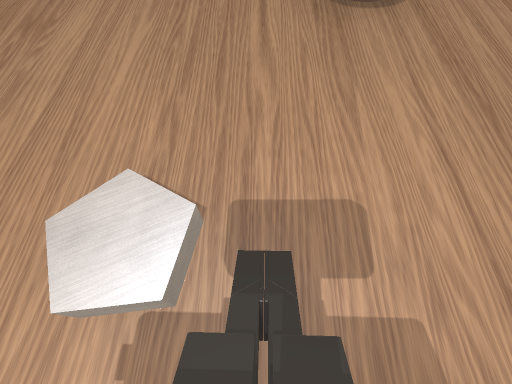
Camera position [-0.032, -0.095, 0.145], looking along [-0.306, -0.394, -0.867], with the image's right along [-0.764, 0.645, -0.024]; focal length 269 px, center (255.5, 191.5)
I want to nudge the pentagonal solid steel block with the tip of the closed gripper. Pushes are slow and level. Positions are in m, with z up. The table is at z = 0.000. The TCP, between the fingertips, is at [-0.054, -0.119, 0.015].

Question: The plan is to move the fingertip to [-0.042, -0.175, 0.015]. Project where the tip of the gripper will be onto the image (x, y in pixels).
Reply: [180, 204]

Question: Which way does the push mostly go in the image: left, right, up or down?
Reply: left

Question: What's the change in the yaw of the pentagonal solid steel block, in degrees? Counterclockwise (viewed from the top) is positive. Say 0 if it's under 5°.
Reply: 15
